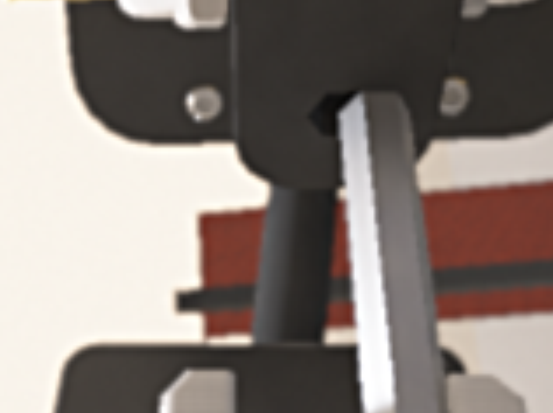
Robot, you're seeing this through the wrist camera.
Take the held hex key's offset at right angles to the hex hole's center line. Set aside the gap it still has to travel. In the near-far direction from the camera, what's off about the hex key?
It's too near the camera.
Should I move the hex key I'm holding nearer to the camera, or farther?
I should move it farther.
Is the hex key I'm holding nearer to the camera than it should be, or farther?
It's nearer than it should be.
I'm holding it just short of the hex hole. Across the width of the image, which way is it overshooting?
To the right.
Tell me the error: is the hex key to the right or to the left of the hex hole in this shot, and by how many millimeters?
To the right, 2.5 millimeters
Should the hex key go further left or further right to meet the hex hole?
left
